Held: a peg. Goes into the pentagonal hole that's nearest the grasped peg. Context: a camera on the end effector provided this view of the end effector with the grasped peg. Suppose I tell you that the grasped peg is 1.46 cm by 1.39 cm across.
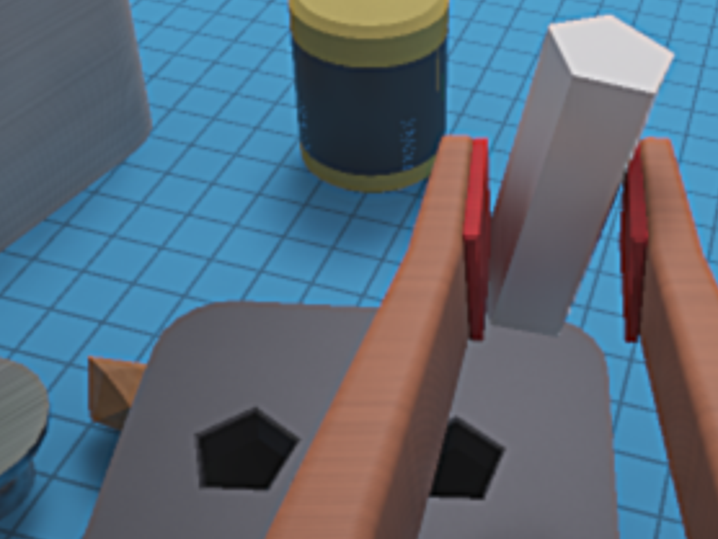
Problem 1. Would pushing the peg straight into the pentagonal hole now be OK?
Not yet. Tilt the peg's tail end 10° left, pivoting on its tip. Move the peg 9 mm left and 1 mm towards the camera. Then guide it straight in.
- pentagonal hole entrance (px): [453, 460]
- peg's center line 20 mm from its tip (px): [564, 186]
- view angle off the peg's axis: 45°
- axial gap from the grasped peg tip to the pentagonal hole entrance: 36 mm
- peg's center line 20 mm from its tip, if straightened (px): [536, 181]
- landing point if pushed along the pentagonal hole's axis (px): [510, 459]
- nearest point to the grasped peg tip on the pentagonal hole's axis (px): [459, 295]
